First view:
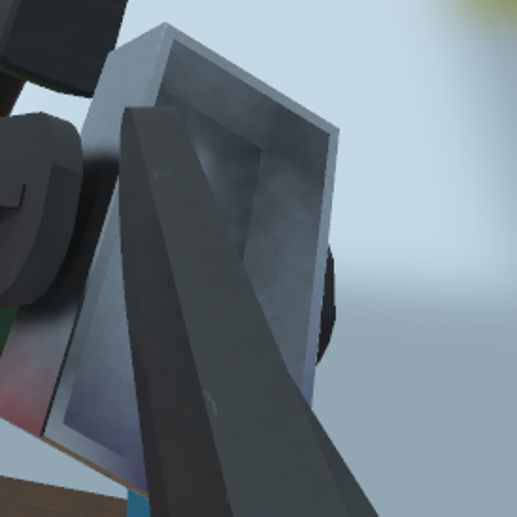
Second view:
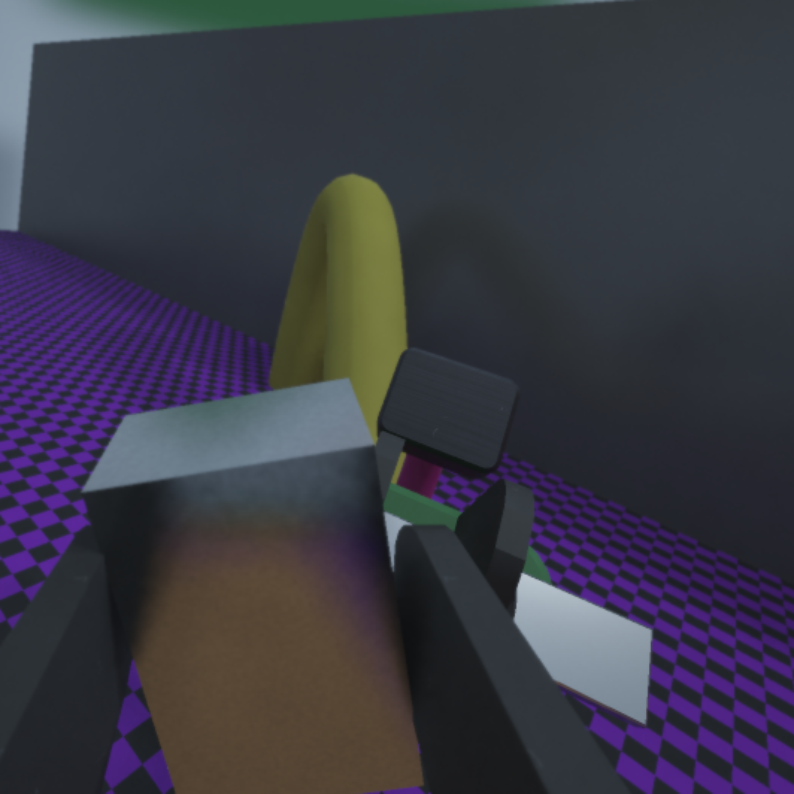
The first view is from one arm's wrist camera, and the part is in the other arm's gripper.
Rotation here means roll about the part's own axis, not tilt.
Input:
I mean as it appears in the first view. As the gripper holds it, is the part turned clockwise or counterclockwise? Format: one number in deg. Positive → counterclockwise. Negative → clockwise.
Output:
-10
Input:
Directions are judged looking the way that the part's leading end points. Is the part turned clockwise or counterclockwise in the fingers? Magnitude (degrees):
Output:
10° counterclockwise
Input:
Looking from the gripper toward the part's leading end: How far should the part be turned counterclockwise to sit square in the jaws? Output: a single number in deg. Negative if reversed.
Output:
-10
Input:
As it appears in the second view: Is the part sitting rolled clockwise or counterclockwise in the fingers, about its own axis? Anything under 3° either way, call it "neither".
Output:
counterclockwise
